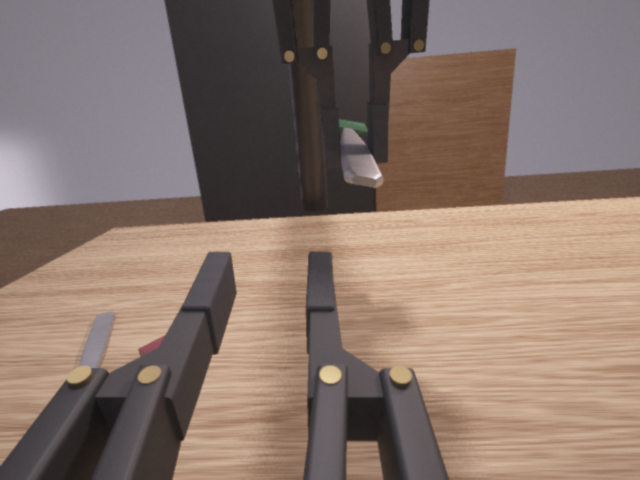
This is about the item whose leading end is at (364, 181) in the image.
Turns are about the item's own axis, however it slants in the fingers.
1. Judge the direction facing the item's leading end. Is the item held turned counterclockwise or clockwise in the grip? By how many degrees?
14° clockwise

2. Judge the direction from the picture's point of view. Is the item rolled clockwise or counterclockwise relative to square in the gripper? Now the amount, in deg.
14° clockwise
